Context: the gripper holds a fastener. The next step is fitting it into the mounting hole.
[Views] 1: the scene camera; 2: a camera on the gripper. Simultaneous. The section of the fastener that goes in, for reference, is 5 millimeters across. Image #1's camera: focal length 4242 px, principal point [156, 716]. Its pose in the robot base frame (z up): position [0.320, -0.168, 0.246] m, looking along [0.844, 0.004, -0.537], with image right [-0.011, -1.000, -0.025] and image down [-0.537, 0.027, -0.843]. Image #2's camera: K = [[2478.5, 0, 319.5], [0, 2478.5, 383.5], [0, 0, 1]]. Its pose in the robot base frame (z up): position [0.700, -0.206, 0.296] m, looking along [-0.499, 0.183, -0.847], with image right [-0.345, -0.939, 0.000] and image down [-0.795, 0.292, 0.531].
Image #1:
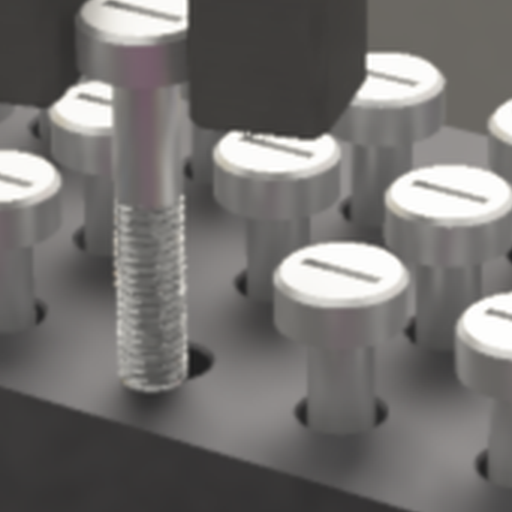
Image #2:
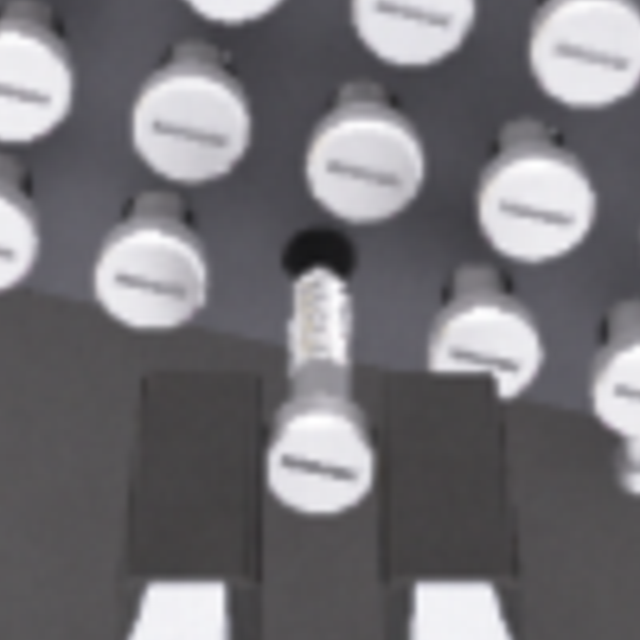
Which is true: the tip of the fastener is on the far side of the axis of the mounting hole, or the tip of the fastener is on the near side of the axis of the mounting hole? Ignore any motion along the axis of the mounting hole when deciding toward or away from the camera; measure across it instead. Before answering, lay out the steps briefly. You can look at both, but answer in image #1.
Image #1: tip at [153, 377], mounting hole at [168, 360]
Image #2: tip at [320, 293], mounting hole at [319, 259]
Let g be the gap along the axis, d the offset away from image #1's camera, and s the offset to the right in image #1
s ≈ -1.1 mm
In image #1 it looks -1.2 mm out along the axis: 0.89 g + 0.46 d = -1.2
In image #2 it looks 3.1 mm out along the axis: 0.49 g - 0.82 d - 0.3 s = 3.1
Solving: g = 0.3 mm, d = -3.2 mm
=> near side
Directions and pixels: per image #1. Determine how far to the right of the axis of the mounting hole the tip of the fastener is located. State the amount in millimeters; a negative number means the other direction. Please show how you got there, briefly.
Tip at [153, 377], mounting hole at [168, 360]
Gap along the axis ≈ 0.3 mm
Pushed straight in, it lands at [153, 381]
Its miss has a component of 15.5 px left
Scale that way ≈ 13.67 px/mm
Offset = 15.5 / 13.67 = 1.1 mm
=> -1.1
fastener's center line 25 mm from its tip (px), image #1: [144, 58]
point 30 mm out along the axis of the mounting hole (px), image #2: [319, 442]
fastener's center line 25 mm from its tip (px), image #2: [320, 444]
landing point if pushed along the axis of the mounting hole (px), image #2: [320, 292]
